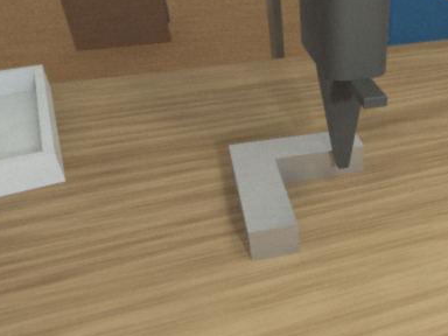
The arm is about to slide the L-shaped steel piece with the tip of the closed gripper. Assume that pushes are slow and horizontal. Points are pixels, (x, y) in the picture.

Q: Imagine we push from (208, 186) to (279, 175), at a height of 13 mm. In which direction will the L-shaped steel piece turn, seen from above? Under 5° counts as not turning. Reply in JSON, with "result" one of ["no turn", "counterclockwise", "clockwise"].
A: {"result": "no turn"}
